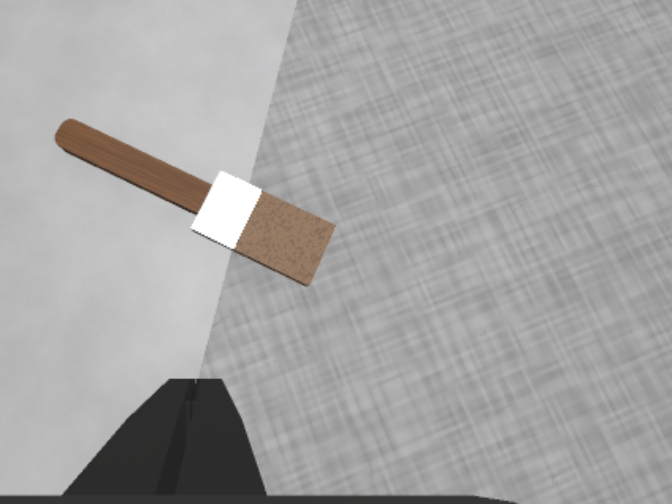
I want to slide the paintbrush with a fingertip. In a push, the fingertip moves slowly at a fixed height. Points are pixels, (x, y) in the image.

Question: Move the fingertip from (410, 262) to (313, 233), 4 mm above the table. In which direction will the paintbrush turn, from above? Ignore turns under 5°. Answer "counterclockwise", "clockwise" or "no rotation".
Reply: no rotation
